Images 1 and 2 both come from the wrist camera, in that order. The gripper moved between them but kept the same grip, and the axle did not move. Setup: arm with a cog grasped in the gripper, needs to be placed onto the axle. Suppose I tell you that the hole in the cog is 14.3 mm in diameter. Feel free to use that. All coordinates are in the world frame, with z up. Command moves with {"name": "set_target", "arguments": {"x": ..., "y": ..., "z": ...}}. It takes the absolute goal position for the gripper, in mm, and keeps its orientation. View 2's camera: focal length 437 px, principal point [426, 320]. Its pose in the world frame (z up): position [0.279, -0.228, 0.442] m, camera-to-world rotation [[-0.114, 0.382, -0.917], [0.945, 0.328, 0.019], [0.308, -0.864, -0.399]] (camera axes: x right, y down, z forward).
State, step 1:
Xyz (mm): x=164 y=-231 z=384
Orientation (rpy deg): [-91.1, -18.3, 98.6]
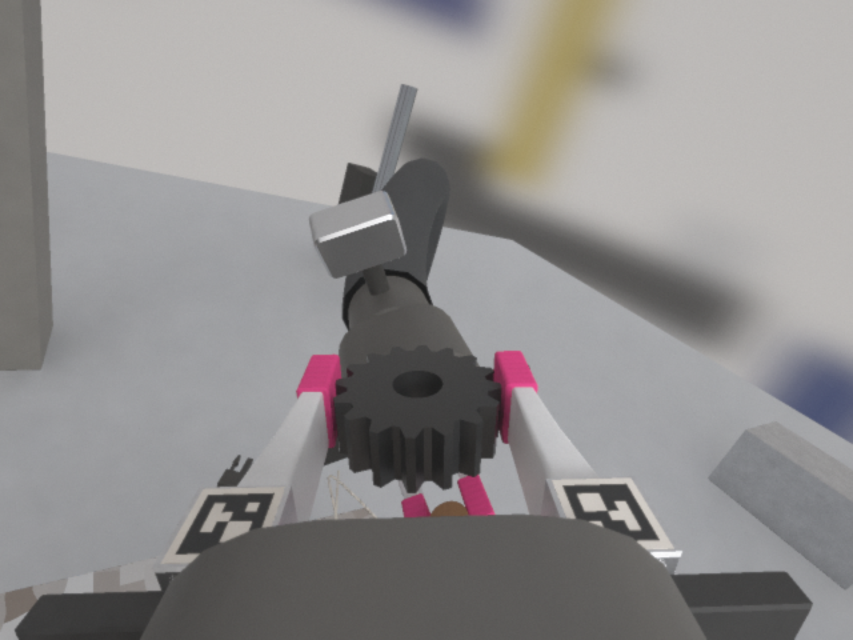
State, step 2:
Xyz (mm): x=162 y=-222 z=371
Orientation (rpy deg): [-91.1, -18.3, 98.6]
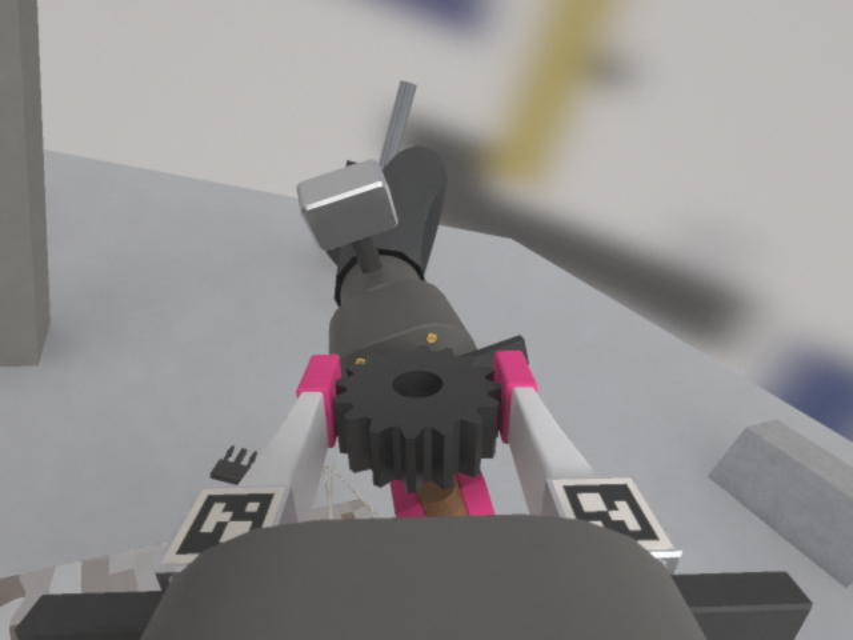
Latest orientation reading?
[-91.1, -18.3, 98.6]

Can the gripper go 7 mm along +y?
{"name": "set_target", "arguments": {"x": 162, "y": -215, "z": 371}}
